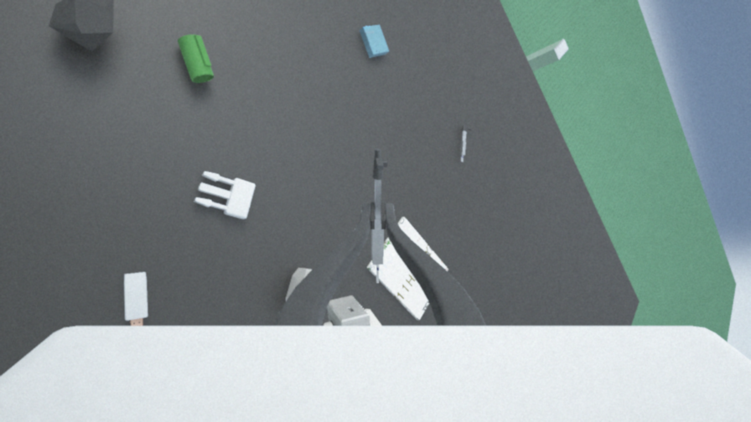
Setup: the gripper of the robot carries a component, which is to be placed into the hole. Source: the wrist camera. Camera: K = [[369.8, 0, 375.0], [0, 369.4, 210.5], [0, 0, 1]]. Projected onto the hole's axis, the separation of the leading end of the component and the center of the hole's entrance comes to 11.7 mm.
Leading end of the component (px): [377, 280]
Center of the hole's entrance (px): [350, 309]
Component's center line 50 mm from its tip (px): [377, 172]
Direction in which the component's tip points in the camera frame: [0.00, 0.93, 0.36]
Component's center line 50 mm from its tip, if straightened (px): [370, 169]
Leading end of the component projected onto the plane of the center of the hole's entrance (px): [379, 305]

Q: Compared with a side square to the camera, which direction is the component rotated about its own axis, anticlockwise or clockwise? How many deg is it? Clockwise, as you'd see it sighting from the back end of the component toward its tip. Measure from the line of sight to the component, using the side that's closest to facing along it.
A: Can't tell exactly from this view: probably between 9° clockwise and 47° anticlockwise. I'd look again from closer, or from another side.

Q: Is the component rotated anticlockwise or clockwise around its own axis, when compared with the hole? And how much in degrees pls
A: Unclear from this view: somewhere between 69° clockwise and 13° clockwise. I'd look again from closer, or from another side.

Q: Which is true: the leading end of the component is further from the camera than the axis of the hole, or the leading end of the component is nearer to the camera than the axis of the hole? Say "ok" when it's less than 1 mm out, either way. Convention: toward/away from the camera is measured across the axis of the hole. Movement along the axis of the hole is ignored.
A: Further

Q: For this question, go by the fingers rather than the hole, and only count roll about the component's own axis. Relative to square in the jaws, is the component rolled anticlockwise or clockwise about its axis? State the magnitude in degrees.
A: Can't tell exactly from this view: probably between 18° clockwise and 38° anticlockwise. A closer look or another angle would help.

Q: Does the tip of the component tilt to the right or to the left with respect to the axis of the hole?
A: Left

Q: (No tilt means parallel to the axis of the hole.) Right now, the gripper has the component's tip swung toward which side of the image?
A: Left

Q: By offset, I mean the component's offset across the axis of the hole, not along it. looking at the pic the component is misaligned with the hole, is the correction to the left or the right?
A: to the left

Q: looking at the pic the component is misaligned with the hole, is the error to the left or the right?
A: to the right

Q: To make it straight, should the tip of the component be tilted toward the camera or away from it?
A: The tip should be tilted 10° toward the camera.

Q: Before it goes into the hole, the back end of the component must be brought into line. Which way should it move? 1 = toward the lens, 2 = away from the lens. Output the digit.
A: 2
